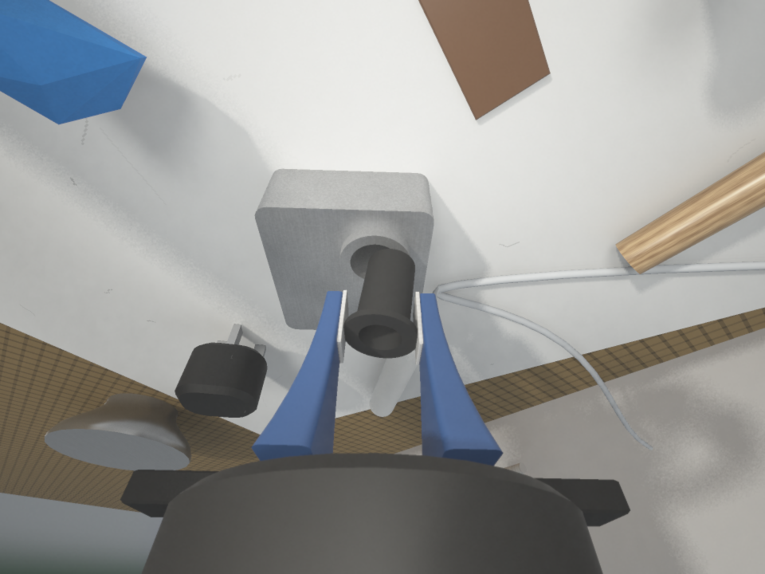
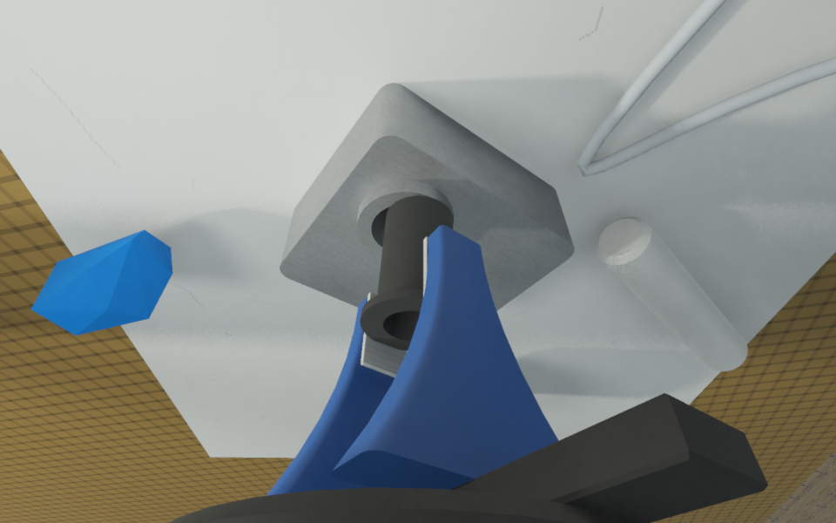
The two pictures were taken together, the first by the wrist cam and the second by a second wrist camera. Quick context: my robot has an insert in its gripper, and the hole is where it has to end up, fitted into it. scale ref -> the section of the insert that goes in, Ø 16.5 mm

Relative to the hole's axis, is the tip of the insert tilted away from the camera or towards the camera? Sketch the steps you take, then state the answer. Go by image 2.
If it were straight, the insert would be seen about 42° from end-on
It's seen about 48° from end-on
Its rear end leans 48 - 42 = 6° away from the camera, so its tip points towards the camera
Final answer: towards
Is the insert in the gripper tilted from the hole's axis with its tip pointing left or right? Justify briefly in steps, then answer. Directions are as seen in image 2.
Tip at (419, 219)
20 mm back along its center line: (415, 287)
If it were straight, that would be at (420, 281)
The difference has a component of 4.8 px left
At about 4.58 px/mm, that's 4.8 / 4.58 = 1.0 mm
Its rear end leans asin(1.0 / 20) = 3° that way, so its tip points right
Final answer: right
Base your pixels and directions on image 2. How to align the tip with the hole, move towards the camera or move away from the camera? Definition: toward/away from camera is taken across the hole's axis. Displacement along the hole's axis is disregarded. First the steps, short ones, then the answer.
Image 2: tip at (419, 219), hole at (405, 230)
Image 1: tip at (391, 266), hole at (375, 263)
Let g be the gap along the axis, d the offset away from image 2's camera, and s the offset to the right in image 2
s ≈ 3.5 mm
In image 2 it looks -2.6 mm out along the axis: 0.68 g + 0.73 d - 0.02 s = -2.6
In image 1 it looks 5.8 mm across the axis (right is positive): -0.8 d + 0.6 s = 5.8
Solving: g = 1.2 mm, d = -4.6 mm
Final answer: away
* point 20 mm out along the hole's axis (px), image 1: (373, 307)
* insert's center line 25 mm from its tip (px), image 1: (382, 324)
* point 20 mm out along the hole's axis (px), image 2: (404, 291)
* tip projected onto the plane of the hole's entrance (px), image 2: (419, 216)
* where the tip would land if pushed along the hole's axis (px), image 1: (391, 264)
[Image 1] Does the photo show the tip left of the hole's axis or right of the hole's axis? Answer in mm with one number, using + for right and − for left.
+5.8
